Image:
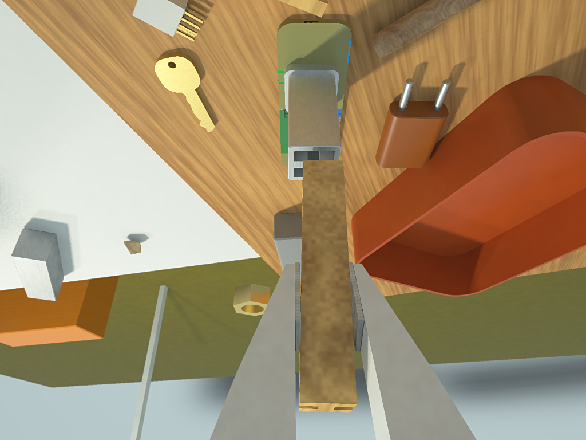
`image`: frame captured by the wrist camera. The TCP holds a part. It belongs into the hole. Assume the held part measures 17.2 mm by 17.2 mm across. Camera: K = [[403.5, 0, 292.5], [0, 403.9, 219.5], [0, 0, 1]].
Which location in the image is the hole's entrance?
[313, 164]
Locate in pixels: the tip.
[321, 173]
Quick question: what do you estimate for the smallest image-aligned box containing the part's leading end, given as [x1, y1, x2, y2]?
[302, 160, 342, 185]
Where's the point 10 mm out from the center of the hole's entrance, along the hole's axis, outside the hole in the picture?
[314, 181]
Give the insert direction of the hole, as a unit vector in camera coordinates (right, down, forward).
[0.00, -0.84, 0.55]
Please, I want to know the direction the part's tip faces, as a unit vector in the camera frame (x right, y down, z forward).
[0.03, -0.84, 0.55]
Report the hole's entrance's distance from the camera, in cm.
18.5 cm
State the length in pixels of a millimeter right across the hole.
2.2
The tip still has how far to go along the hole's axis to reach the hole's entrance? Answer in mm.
5 mm
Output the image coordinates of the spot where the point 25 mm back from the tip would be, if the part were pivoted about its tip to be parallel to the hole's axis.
[324, 220]
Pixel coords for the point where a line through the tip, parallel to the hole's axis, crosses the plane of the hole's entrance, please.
[321, 164]
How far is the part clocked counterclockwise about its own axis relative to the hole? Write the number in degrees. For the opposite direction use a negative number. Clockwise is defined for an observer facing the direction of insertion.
0
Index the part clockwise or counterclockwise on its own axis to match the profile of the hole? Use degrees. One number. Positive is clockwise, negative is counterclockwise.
0
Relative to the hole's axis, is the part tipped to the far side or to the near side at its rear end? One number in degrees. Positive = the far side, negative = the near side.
0
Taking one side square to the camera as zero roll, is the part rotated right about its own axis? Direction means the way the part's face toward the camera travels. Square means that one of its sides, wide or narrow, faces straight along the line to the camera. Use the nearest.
yes
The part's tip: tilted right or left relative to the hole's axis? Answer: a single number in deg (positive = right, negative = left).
+1
